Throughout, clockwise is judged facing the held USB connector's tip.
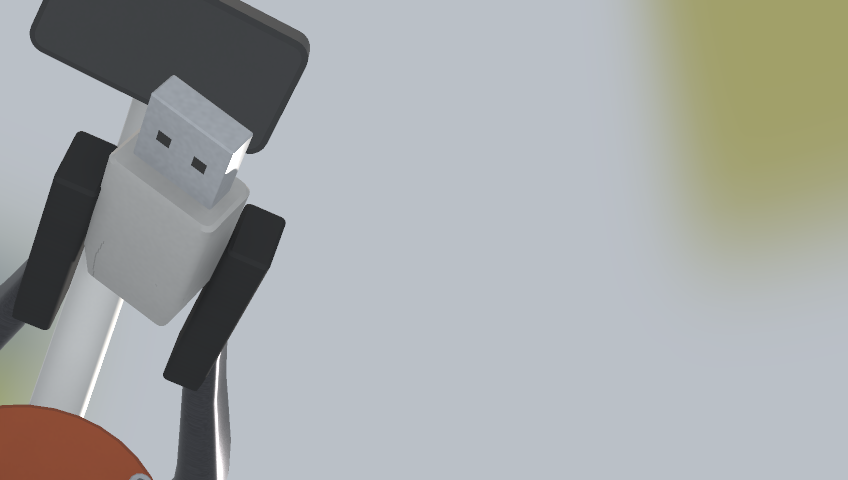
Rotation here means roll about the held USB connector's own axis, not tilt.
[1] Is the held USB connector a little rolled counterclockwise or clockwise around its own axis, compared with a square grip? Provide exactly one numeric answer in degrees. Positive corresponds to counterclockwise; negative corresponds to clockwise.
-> -18
